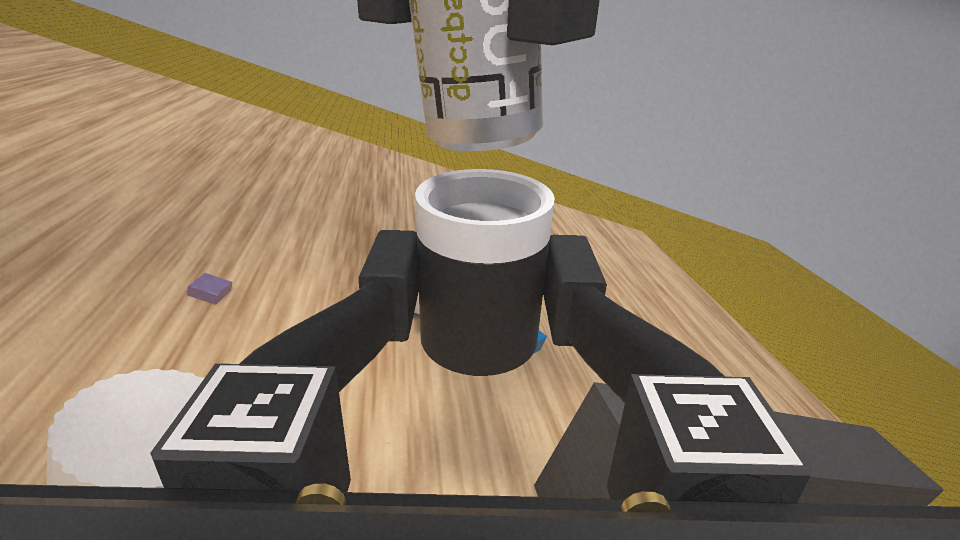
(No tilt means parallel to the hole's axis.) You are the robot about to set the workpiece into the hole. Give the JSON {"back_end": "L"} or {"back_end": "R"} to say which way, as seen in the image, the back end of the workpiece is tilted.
{"back_end": "L"}
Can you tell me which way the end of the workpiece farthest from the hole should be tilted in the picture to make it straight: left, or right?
Right
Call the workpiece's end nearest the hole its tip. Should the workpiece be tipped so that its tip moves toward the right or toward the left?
Its tip should move toward the left.
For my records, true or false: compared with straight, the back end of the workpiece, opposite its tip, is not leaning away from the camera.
False
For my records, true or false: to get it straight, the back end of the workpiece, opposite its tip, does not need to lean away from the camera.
True
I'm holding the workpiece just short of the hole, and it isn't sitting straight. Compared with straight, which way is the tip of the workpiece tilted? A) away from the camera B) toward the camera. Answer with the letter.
B
